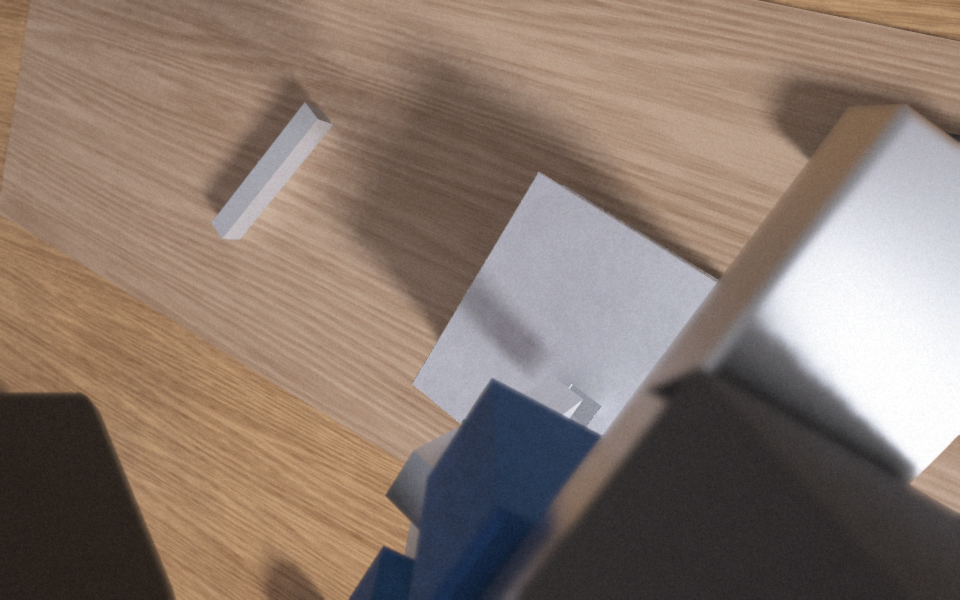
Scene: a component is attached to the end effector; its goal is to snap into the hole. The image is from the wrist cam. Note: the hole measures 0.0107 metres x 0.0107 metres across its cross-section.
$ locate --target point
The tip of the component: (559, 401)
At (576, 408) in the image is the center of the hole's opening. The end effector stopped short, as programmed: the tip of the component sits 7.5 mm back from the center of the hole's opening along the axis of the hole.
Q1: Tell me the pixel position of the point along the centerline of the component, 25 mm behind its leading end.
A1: (529, 421)

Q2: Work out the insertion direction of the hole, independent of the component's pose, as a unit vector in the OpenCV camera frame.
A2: [0.39, -0.07, 0.92]

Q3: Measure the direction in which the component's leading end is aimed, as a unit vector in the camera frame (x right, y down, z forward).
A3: [0.43, -0.02, 0.90]

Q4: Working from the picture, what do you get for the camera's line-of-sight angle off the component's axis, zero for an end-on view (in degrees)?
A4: 21

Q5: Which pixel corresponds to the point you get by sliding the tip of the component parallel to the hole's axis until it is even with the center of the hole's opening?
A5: (565, 395)

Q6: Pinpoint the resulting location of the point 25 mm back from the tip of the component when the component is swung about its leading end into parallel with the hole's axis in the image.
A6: (533, 426)

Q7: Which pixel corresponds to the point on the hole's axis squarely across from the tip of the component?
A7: (570, 415)

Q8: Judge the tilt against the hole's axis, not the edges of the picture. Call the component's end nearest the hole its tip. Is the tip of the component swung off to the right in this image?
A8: Yes.

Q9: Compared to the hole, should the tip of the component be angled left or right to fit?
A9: Left.

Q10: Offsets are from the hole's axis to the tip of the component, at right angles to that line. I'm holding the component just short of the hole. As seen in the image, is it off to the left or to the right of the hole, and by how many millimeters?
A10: To the left, 3 mm

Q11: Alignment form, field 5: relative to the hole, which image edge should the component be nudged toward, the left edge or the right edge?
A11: Right edge

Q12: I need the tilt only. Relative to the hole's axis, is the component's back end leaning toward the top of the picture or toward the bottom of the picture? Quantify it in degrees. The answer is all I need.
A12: 3° up

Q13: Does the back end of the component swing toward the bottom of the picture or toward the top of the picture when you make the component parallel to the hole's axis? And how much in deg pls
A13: 3° down

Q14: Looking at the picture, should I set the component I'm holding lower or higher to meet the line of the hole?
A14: lower

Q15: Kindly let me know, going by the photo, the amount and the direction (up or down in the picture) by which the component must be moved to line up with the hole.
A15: Down, 4 mm
